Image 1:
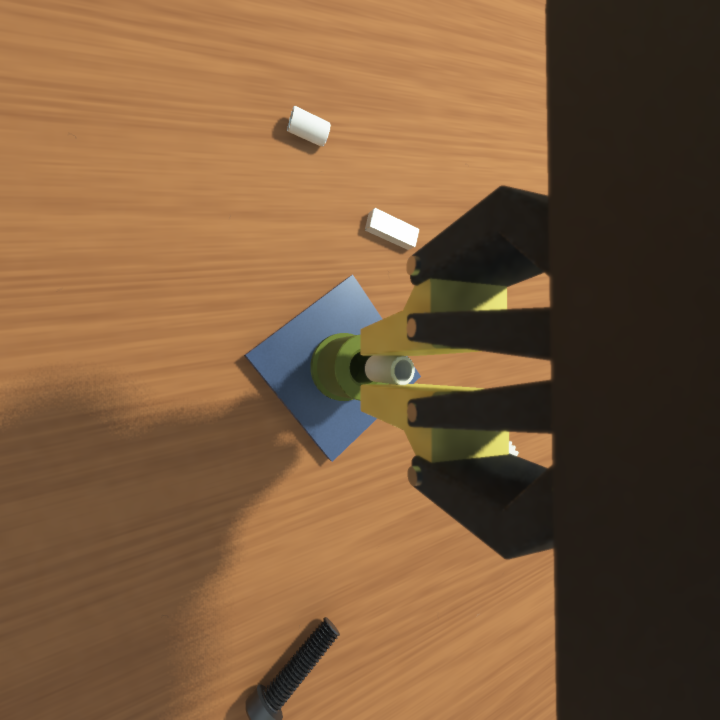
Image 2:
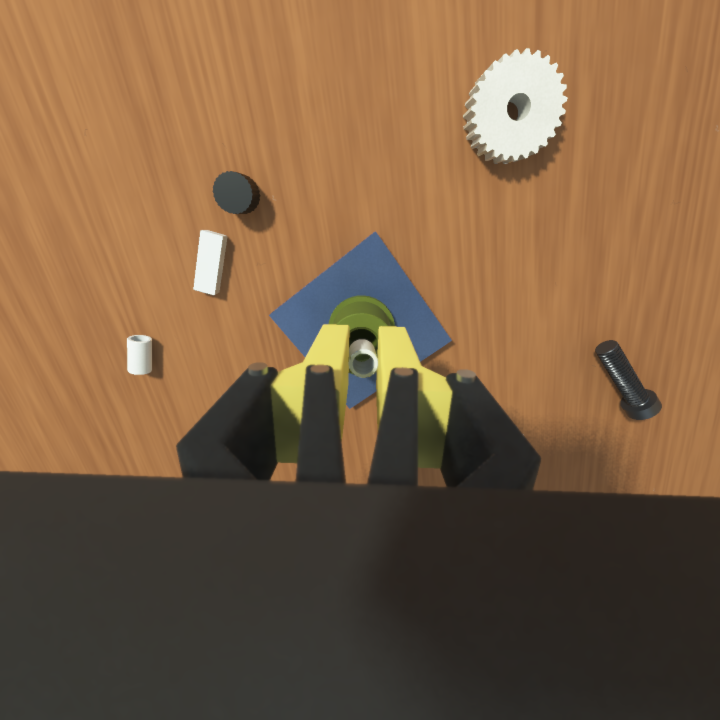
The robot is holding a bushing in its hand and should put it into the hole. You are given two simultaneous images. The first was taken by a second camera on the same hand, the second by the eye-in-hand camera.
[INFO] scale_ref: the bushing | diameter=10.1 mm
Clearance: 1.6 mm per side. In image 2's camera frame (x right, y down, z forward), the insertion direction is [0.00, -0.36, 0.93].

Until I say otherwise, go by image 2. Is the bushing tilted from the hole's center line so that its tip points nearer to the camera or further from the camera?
Further
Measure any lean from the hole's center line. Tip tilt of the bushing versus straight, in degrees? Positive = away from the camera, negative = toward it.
+6°
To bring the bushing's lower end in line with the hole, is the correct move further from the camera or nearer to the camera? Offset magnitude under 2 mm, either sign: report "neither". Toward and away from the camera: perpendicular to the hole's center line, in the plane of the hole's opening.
neither
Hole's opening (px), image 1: (366, 367)
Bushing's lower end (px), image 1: (376, 368)
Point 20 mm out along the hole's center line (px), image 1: (391, 368)
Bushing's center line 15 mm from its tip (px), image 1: (400, 370)
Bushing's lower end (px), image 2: (361, 352)
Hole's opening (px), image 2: (361, 345)
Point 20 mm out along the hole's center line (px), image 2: (361, 364)
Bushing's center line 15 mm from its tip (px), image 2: (363, 362)
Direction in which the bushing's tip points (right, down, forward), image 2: [-0.04, -0.26, 0.96]
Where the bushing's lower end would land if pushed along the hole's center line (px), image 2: (361, 345)
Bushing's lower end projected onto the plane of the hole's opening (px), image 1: (366, 368)
